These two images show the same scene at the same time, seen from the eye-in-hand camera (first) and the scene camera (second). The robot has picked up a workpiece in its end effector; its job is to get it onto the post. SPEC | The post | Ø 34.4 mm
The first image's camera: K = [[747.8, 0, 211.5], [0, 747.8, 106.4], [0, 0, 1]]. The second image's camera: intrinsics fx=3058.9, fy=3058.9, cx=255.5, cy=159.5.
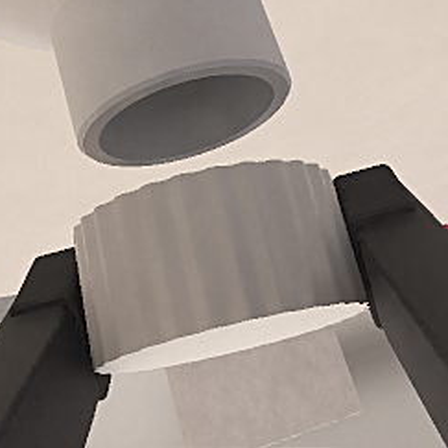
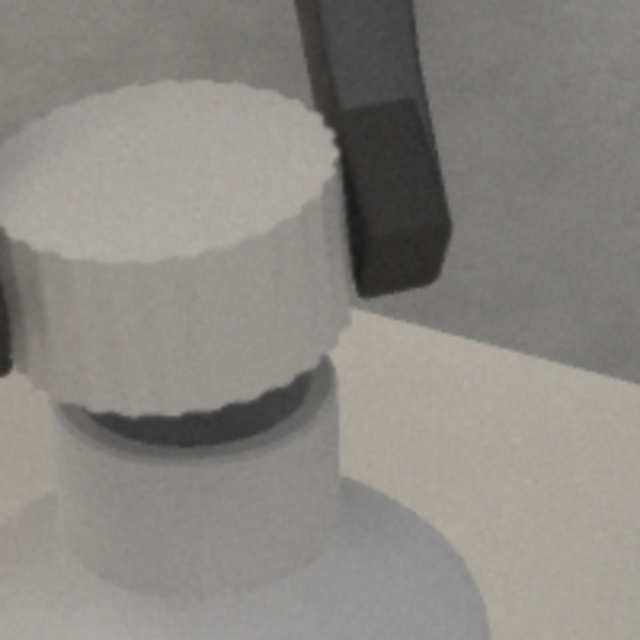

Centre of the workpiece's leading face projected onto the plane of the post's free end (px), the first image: (181, 137)
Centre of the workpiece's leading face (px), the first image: (204, 210)
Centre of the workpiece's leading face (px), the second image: (179, 315)

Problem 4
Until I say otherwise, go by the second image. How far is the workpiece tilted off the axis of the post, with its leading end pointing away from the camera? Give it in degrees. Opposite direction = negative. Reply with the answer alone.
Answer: 1

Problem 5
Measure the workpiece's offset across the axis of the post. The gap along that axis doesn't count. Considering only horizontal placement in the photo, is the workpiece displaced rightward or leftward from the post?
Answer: It's displaced leftward.

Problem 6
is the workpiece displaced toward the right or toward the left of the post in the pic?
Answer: toward the left
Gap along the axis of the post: 12.7 mm
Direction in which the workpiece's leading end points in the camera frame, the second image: [0.10, 0.86, 0.49]

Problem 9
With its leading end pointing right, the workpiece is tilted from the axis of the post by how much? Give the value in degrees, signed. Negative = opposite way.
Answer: 4

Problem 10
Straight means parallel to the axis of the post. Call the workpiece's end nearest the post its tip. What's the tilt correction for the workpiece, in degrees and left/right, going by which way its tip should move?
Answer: 4° left
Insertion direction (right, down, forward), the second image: [0.03, 0.87, 0.48]
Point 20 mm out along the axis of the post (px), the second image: (186, 235)
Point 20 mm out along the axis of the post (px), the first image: (226, 243)
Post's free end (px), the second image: (193, 380)
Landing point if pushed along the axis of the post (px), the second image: (183, 408)
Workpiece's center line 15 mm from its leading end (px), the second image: (163, 204)
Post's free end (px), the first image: (187, 121)

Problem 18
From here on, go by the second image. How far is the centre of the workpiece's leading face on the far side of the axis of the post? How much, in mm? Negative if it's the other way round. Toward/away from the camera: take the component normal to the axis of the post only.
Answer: -5.8

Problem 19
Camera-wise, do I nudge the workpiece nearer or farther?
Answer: farther
